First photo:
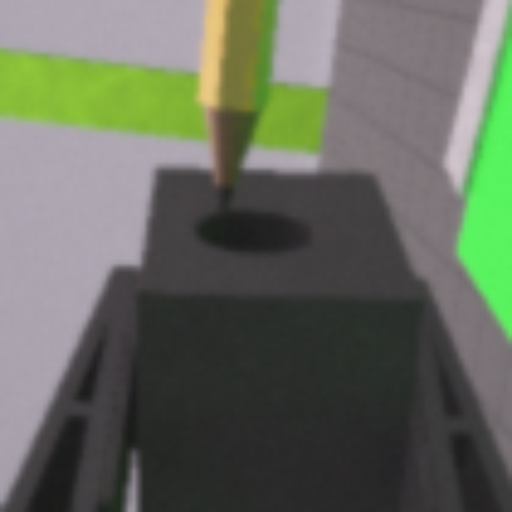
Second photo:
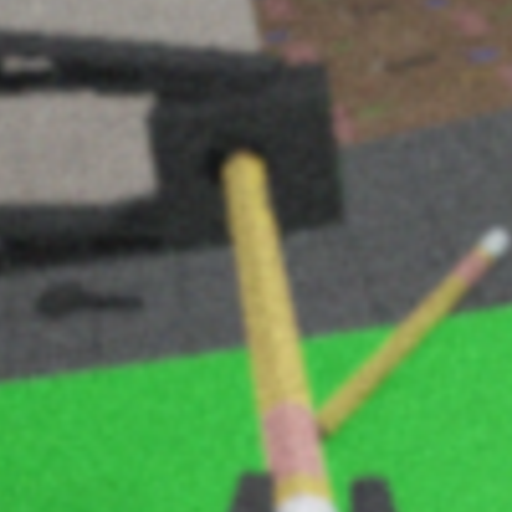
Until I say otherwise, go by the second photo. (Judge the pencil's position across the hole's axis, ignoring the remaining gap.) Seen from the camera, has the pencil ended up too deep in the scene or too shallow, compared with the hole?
Too shallow
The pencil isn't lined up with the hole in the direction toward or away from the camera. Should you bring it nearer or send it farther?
Farther
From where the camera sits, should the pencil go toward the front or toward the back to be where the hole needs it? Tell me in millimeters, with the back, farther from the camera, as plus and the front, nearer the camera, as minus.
+4.1 mm
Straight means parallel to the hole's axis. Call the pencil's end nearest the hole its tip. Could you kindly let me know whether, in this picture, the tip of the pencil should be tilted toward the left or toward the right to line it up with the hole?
The tip should be tilted toward the right.
